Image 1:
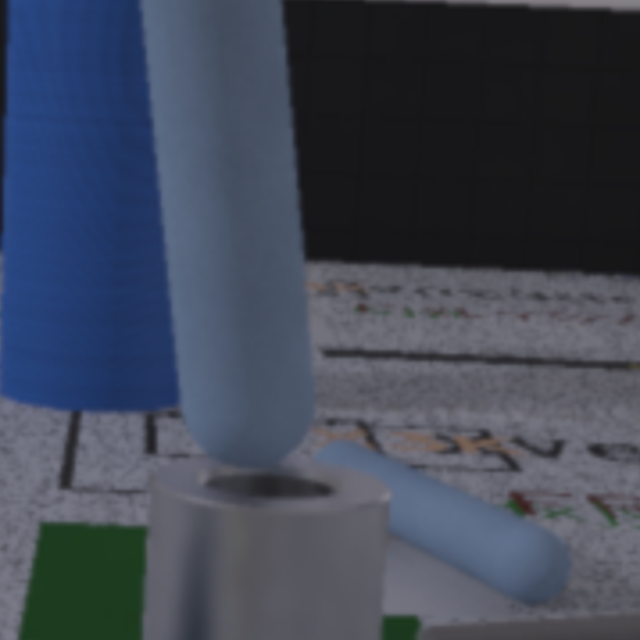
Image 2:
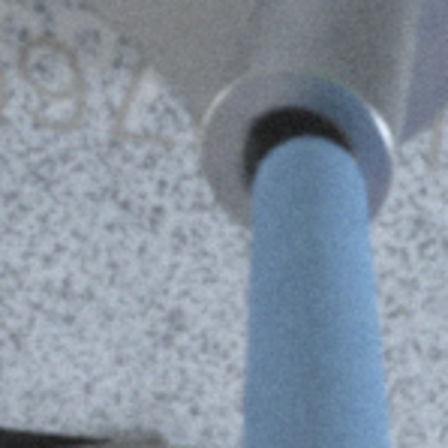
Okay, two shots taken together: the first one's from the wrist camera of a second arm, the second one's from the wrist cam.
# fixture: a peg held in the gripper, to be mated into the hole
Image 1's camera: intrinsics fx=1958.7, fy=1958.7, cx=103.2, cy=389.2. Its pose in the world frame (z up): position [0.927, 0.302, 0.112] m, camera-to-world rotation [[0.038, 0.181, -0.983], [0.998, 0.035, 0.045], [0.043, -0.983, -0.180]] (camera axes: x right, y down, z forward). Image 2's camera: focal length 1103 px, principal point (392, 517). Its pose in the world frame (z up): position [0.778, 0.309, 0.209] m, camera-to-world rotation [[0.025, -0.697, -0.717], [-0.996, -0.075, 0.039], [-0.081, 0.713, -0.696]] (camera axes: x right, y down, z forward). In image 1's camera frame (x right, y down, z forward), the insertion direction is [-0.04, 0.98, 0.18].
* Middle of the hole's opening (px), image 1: (270, 480)
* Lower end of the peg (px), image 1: (254, 466)
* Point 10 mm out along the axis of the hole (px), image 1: (275, 399)
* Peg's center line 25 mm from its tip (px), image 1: (235, 259)
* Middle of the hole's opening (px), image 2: (296, 164)
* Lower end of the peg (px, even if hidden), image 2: (308, 168)
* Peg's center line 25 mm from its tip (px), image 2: (311, 266)
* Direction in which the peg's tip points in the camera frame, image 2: [-0.07, -0.72, 0.69]
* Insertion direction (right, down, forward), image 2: [0.08, -0.71, 0.70]
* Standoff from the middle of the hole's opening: 0.19 cm
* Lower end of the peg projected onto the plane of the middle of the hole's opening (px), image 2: (310, 162)
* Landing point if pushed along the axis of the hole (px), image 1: (253, 481)

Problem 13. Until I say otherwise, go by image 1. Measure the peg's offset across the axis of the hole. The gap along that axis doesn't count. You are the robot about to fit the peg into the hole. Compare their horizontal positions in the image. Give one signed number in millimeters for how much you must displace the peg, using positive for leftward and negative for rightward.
-2.0 mm

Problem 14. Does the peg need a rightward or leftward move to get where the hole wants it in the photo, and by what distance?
Rightward, 2.0 mm

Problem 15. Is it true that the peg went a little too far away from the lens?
No

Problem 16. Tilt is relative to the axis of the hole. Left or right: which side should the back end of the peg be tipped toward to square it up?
Right

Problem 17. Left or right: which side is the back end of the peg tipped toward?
Left
